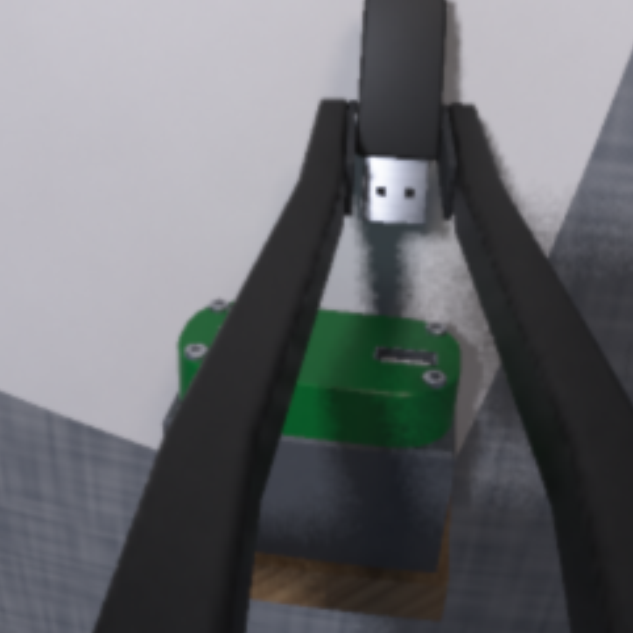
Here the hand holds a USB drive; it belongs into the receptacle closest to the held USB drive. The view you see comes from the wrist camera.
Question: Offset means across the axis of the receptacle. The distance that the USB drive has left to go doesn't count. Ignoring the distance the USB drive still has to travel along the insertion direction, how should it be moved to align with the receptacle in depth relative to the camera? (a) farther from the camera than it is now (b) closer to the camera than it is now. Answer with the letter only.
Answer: a
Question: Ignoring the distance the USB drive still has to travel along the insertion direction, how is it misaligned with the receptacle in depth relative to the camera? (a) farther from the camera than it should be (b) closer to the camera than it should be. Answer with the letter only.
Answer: b
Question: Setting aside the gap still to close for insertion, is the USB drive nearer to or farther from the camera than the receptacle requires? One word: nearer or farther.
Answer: nearer
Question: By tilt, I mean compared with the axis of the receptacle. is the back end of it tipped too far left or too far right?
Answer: left
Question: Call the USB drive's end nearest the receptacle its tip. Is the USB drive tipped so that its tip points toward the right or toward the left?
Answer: Its tip points toward the right.
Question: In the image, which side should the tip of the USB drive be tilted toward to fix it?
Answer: Left
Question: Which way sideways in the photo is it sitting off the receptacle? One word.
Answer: left
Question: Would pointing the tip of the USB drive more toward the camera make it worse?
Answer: Yes
